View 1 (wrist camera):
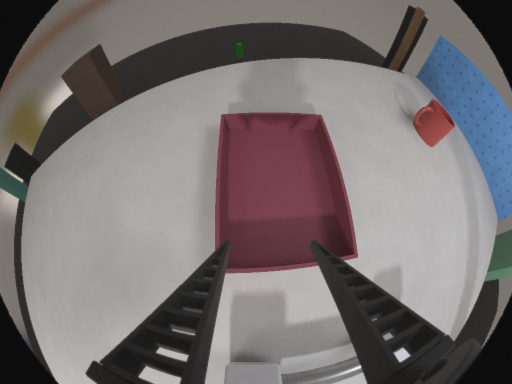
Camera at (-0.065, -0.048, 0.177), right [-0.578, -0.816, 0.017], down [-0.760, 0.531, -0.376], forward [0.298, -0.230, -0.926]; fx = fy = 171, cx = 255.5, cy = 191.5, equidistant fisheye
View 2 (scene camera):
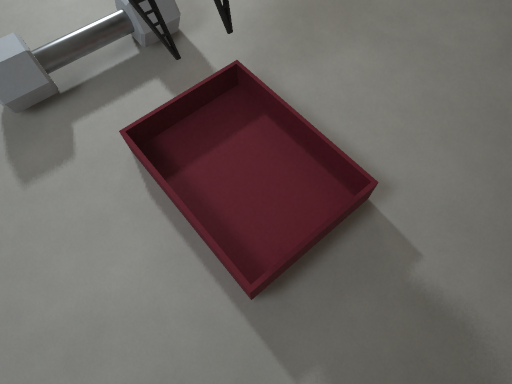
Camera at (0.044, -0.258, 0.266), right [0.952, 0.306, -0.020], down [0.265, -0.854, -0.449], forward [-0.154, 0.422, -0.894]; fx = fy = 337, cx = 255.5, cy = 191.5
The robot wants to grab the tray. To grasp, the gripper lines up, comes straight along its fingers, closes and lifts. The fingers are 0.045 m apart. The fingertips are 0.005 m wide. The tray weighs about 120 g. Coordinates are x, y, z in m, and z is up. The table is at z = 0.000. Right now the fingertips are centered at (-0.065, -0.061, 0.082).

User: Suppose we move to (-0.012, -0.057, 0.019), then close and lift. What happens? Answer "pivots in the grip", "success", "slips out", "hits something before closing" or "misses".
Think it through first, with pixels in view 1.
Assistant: Open fingertips: (206, 206) and (252, 207)
Their height above the table: 0.019 m
Way in: clear.
The fingers overlap it by 0.015 m from their tips.
Width at the pads: 0.004 m
Once gripped, the pads press on it head-on.
Weight: about 120 g
Center of mass: (280, 183)
The pads can hold that.
Answer: success

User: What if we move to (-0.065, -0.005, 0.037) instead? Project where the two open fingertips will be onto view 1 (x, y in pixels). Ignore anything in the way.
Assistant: (183, 282) and (236, 288)

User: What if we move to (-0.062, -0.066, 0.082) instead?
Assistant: (235, 233) and (314, 233)
